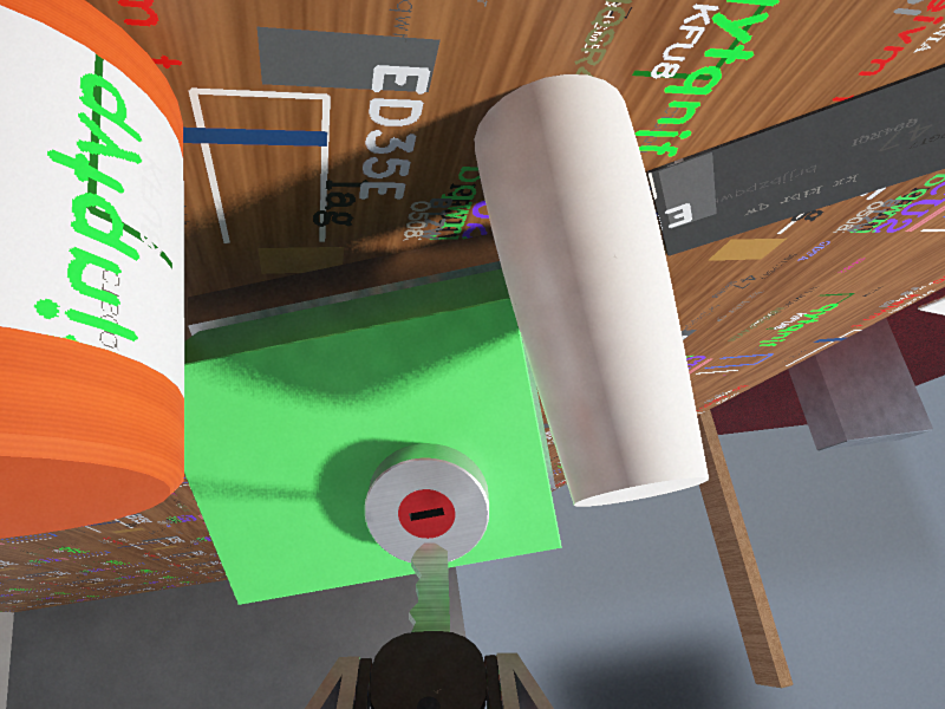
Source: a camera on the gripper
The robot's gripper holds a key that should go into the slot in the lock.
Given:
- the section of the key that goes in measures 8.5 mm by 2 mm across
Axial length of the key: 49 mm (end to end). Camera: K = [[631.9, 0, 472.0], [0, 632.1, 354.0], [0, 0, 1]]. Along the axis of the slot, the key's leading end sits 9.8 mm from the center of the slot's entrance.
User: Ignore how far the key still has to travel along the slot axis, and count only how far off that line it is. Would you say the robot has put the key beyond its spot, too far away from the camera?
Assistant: Yes
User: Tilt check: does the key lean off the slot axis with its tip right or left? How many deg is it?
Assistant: left, 3°
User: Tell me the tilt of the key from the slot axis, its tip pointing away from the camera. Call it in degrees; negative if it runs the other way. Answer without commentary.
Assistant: -2
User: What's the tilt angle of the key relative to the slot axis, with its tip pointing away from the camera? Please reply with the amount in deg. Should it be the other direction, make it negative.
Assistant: -2
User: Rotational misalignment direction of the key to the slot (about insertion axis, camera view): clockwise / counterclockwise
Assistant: clockwise
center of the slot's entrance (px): (426, 514)
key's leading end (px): (429, 546)
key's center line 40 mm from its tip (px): (428, 691)
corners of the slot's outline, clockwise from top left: (408, 513), (442, 507), (444, 514), (410, 521)
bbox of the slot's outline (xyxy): [408, 507, 444, 521]
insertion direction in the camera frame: [0.00, -0.33, 0.94]
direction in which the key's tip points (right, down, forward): [-0.06, -0.37, 0.93]
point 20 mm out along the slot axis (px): (421, 565)
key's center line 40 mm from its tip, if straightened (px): (416, 684)
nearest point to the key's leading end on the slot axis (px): (424, 537)
